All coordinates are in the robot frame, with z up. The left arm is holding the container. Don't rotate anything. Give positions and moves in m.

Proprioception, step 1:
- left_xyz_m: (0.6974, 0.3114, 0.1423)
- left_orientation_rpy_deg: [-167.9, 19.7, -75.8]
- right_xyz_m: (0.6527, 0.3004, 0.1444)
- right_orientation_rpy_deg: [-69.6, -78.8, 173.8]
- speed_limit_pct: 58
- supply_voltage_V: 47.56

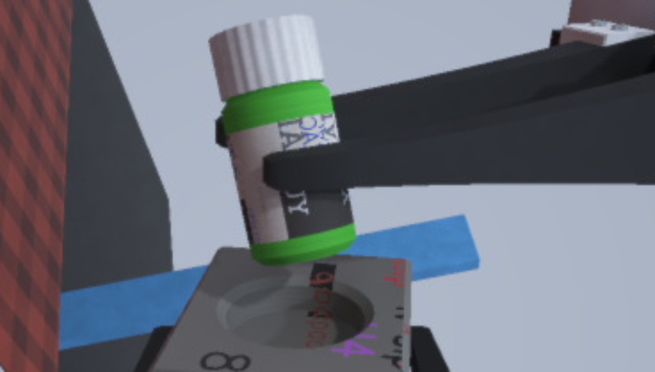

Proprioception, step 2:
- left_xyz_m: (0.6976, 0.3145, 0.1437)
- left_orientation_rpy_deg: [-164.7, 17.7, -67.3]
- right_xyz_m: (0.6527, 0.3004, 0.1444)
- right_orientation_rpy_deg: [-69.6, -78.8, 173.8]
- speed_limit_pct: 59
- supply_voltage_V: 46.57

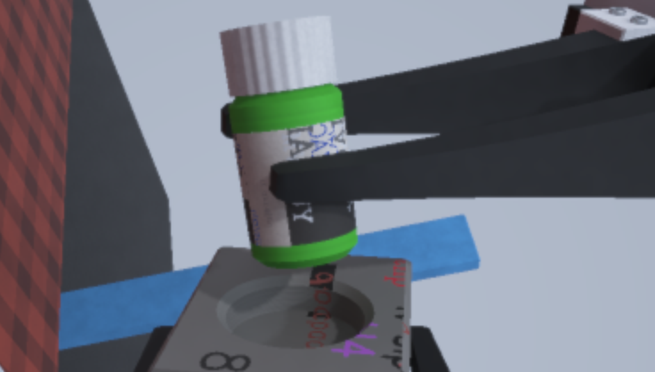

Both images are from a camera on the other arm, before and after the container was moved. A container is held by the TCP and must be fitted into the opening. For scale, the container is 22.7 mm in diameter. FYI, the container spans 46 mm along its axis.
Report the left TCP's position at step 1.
(0.6974, 0.3114, 0.1423)
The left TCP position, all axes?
(0.6976, 0.3145, 0.1437)
